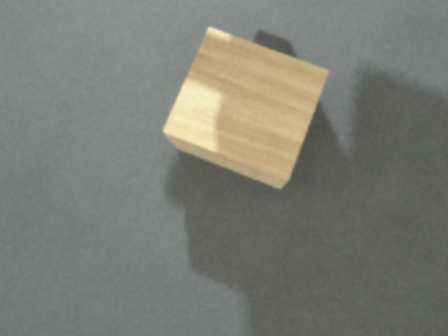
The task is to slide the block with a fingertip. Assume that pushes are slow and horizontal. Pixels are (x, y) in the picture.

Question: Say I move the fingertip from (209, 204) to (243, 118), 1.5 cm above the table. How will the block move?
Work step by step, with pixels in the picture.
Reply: In the picture, it goes mostly up.
The center of mass is at (246, 112).
The push's line passes through the center of mass.
Pushing up, through the center of mass, slides it with almost no turn.
Answer: It slides along with almost no turn.
